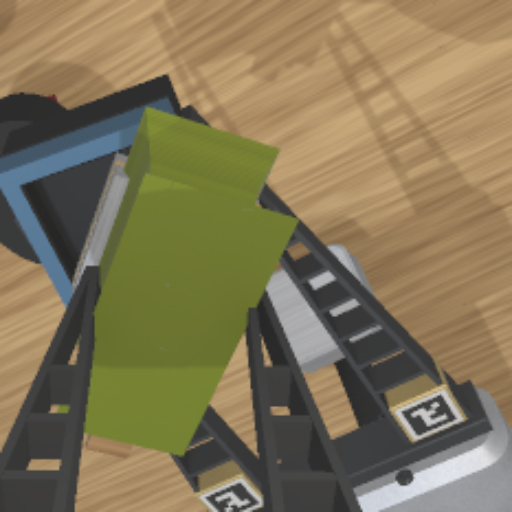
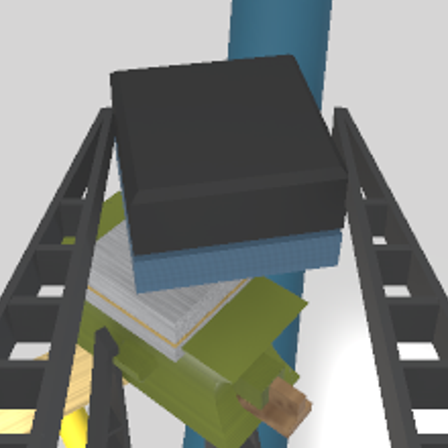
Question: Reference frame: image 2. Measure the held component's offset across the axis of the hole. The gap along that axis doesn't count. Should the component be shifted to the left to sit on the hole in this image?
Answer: No
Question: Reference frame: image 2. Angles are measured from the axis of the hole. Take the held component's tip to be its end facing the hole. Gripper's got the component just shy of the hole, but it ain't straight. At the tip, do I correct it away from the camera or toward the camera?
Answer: Toward
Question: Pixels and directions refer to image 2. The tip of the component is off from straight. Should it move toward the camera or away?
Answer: toward
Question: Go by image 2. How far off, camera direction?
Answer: 2 mm too close to the camera.
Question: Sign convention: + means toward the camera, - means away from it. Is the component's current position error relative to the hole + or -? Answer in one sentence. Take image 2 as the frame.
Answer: The error is +.
